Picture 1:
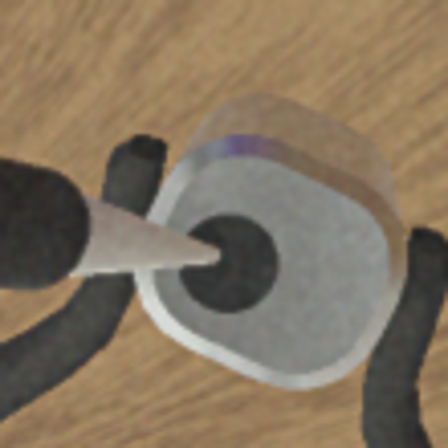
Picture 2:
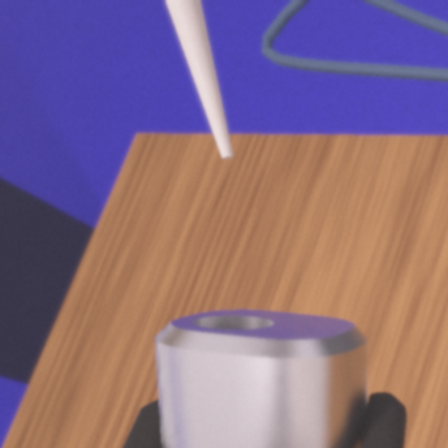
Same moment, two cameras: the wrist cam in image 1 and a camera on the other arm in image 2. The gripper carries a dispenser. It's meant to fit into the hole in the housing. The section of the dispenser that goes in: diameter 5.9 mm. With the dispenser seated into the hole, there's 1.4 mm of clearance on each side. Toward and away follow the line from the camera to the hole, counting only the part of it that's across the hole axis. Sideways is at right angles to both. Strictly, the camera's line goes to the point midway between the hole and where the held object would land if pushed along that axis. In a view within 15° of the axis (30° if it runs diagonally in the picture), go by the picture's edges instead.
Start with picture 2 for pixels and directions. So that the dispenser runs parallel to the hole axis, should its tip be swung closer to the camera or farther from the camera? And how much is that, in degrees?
farther, 13°
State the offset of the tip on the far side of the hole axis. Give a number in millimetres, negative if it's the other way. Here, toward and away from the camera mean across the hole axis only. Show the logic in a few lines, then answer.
Tip at (227, 157), hole at (234, 322)
Gap along the axis ≈ 18.4 mm
Pushed straight in, it lands at (233, 316)
Its miss has a component of 6.0 px farther from the camera
Scale that way ≈ 1.52 px/mm
Offset = 6.0 / 1.52 = 3.9 mm
Answer: 3.9
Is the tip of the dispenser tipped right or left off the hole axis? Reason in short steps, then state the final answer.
Tip at (227, 157)
10 mm back along its center line: (202, 66)
If it were straight, that would be at (224, 61)
The difference has a component of 23.1 px left
At about 10.06 px/mm, that's 23.1 / 10.06 = 2.3 mm
Its back end leans asin(2.3 / 10) = 13° that way, so its tip points right
Answer: right
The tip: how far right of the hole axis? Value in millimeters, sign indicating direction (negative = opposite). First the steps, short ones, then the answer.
Tip at (227, 157), hole at (234, 322)
Gap along the axis ≈ 18.4 mm
Pushed straight in, it lands at (233, 316)
Its miss has a component of 0.4 px left
Scale that way ≈ 9.15 px/mm
Offset = 0.4 / 9.15 = 0.0 mm
Answer: 0.0
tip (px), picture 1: (212, 255)
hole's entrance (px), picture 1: (228, 263)
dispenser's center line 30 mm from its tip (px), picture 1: (65, 233)
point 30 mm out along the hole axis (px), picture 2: (223, 38)
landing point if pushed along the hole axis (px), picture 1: (225, 217)
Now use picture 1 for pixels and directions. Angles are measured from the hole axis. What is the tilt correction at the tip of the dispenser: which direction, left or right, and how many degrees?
Left, 14°
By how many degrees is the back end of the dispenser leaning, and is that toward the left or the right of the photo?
14°, toward the left.
